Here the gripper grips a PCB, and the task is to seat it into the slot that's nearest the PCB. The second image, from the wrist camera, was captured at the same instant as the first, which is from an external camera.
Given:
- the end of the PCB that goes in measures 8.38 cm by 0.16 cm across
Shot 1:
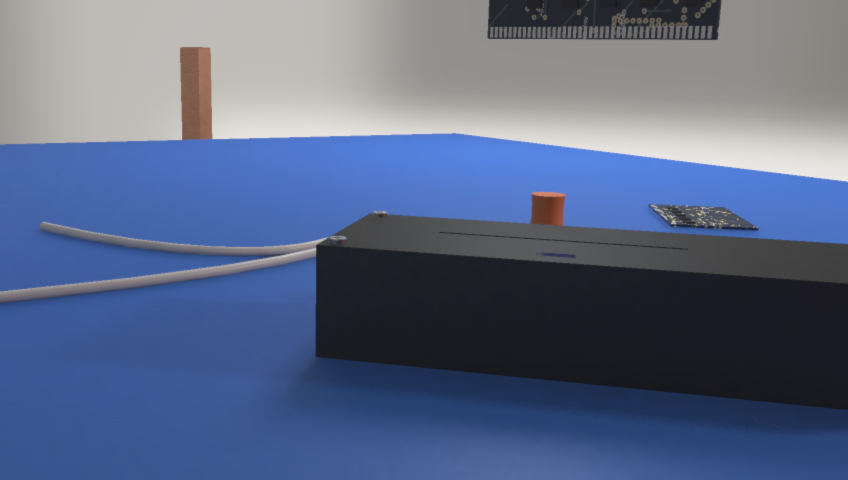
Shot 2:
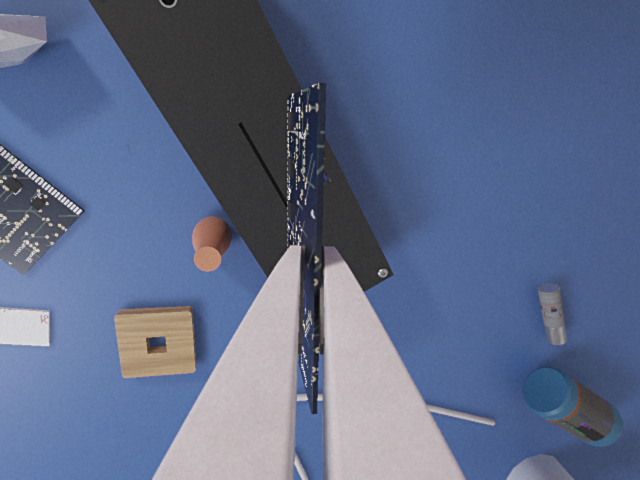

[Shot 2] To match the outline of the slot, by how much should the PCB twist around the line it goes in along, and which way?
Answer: Anticlockwise, 29°.
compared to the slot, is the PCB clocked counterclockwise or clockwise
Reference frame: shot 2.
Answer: clockwise
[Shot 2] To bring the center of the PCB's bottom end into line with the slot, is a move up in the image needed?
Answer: no
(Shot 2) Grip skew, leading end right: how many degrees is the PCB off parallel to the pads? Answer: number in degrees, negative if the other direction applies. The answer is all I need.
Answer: -10
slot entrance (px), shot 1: (560, 240)
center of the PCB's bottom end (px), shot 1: (591, 39)
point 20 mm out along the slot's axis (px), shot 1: (563, 182)
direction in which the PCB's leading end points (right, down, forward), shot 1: [-0.03, 0.98, 0.20]
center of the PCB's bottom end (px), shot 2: (289, 217)
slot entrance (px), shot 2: (281, 196)
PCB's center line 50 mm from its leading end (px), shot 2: (314, 265)
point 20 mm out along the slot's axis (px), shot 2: (285, 203)
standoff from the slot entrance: 67.2 mm
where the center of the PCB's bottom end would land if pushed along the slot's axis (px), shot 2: (274, 186)
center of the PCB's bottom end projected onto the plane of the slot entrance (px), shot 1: (578, 241)
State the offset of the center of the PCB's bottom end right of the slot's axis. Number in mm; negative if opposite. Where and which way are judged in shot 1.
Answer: 6.2
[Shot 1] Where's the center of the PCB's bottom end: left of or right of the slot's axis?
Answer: right
